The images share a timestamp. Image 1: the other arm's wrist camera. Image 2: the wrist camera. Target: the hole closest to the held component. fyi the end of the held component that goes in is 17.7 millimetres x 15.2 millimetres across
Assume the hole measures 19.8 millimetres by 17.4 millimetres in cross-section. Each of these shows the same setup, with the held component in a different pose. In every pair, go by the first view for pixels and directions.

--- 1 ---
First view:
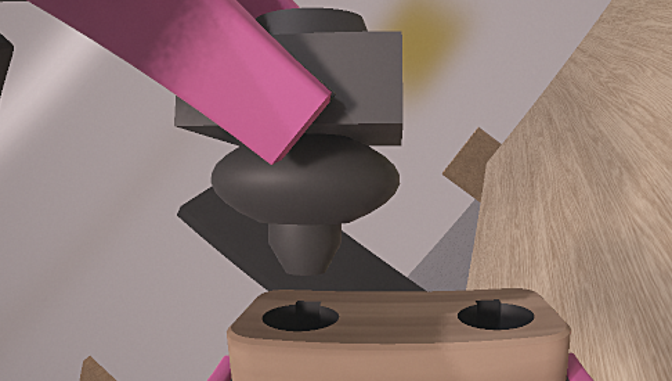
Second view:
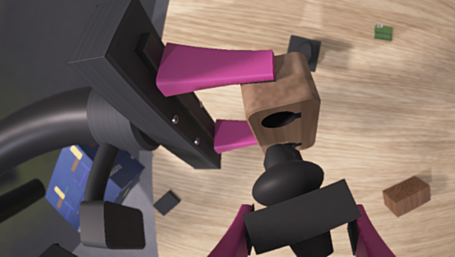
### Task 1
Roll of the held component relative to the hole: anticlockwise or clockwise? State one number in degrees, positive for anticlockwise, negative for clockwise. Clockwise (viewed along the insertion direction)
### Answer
0.0
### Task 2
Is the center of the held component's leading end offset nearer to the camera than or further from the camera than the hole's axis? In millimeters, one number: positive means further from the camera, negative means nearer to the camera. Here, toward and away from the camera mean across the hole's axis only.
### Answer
-5.5
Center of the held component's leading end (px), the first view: (305, 272)

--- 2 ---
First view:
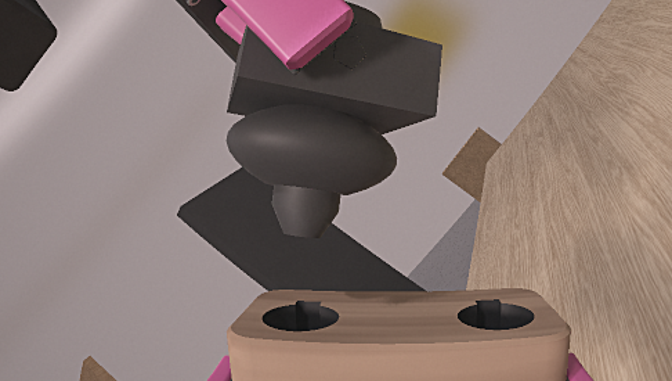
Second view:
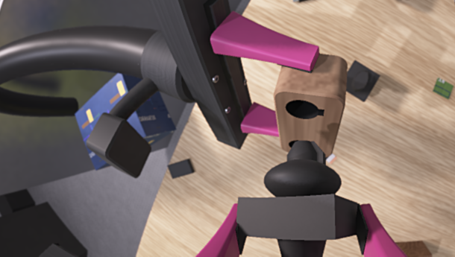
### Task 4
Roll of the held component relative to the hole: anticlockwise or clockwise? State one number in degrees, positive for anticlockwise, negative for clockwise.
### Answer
+23.1
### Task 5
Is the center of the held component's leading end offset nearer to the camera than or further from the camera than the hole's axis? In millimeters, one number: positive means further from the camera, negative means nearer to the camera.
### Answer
+3.3
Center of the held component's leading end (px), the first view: (302, 235)
